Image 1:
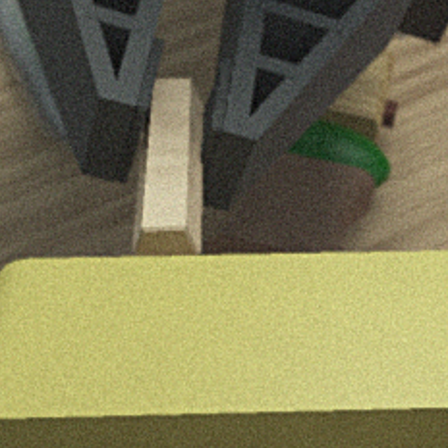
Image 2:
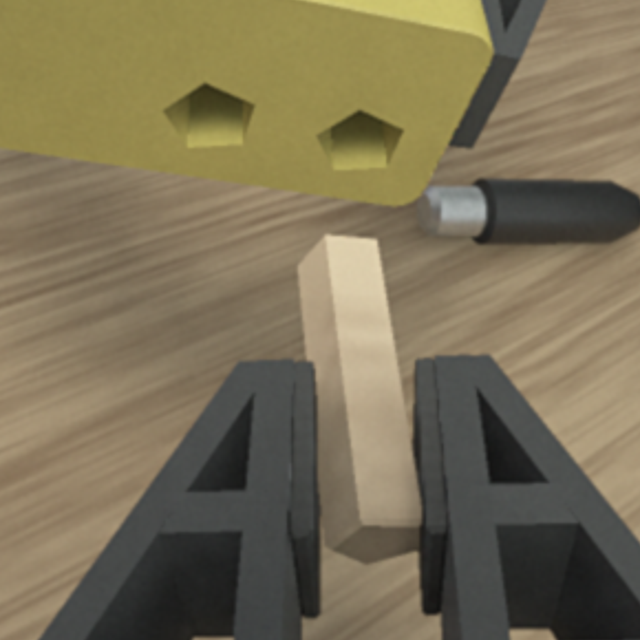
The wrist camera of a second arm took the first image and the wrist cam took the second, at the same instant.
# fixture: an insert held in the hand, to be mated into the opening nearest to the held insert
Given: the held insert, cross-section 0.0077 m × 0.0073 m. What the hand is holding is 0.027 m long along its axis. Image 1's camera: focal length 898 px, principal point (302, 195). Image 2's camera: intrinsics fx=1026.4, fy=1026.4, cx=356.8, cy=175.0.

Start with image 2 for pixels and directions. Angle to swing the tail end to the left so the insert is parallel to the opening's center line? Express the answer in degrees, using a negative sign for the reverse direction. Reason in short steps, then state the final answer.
Tip at (341, 257)
20 mm back along its center line: (368, 457)
If it were straight, that would be at (359, 459)
The difference has a component of 9.3 px to the right
At about 12.92 px/mm, that's 9.3 / 12.92 = 0.7 mm
Its tail end leans asin(0.7 / 20) = 2° that way, so its tip points to the left
Answer: 2
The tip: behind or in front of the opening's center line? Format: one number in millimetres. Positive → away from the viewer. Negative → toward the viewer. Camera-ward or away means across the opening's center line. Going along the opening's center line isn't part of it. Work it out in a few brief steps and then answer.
Image 2: tip at (341, 257), opening at (360, 143)
Image 1: tip at (165, 248), opening at (121, 365)
Let g be the gap along the axis, d the offset away from image 2's camera, and s the offset to the right in image 2
s ≈ -2.9 mm
In image 2 it looks 10.1 mm out along the axis: 0.71 g + 0.7 d + 0.01 s = 10.1
In image 1 it looks 13.2 mm out along the axis: 0.82 g - 0.56 d + 0.09 s = 13.2
Solving: g = 15.5 mm, d = -1.3 mm
Answer: -1.3
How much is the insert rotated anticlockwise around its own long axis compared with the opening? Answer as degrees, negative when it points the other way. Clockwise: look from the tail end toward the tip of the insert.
20
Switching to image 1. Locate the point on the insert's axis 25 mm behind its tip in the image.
(173, 106)
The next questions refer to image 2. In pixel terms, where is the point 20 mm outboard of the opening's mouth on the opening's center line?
(378, 302)
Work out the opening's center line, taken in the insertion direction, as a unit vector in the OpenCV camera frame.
[-0.08, -0.73, 0.68]
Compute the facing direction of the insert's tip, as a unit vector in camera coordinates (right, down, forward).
[-0.11, -0.72, 0.68]
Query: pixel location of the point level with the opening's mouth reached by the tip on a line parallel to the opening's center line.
(330, 137)
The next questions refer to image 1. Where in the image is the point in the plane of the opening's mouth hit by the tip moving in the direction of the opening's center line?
(153, 364)
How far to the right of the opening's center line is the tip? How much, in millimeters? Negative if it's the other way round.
3.1
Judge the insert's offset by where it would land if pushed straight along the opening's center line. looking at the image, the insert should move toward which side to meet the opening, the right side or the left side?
the left side
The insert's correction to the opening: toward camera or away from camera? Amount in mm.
Away from camera, 0.7 mm.
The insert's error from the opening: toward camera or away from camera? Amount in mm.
Toward camera, 0.7 mm.
